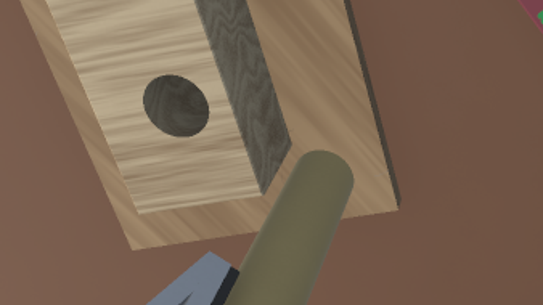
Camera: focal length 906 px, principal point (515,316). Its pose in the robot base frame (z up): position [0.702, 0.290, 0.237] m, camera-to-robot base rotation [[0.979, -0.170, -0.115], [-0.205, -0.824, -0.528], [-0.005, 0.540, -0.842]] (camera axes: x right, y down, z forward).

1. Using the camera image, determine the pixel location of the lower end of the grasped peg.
(323,178)
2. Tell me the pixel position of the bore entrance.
(176,106)
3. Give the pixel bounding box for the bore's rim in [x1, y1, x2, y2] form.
[143, 74, 209, 137]
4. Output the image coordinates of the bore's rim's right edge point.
(208,106)
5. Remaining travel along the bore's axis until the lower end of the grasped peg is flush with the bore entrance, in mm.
6 mm
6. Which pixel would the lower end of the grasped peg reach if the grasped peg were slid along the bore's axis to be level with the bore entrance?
(328,168)
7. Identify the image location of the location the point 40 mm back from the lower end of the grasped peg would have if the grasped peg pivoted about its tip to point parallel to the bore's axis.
(285,263)
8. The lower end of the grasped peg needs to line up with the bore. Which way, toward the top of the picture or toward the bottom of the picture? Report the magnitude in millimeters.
up, 15 mm
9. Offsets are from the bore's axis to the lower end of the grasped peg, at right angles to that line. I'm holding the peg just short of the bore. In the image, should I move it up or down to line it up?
up
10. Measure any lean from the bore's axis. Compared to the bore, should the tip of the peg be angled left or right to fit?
Left.
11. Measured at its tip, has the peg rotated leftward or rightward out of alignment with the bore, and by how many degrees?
Rightward, 2°
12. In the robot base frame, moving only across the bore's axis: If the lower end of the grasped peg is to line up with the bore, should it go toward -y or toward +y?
+y
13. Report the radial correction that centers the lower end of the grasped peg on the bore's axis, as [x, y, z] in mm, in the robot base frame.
[-28.9, 21.2, 0.0]
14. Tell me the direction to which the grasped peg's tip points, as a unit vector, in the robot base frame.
[0.03, 0.03, -1.00]
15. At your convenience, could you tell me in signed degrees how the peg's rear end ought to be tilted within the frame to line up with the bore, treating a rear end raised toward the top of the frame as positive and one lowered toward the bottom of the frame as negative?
+2°
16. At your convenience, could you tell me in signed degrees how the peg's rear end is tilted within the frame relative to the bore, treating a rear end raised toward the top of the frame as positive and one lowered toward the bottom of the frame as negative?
-2°
